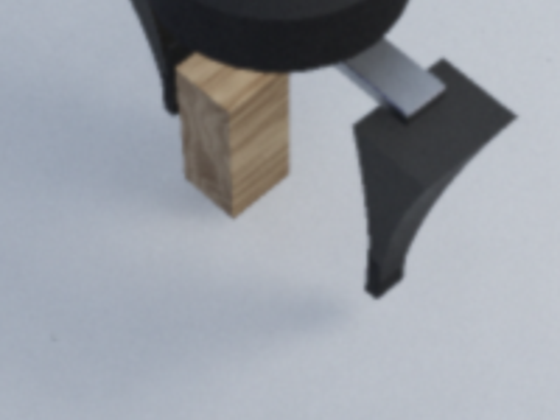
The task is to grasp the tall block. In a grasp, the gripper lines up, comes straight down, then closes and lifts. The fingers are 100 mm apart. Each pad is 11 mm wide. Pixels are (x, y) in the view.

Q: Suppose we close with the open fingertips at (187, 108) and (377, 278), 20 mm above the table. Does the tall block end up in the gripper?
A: Yes
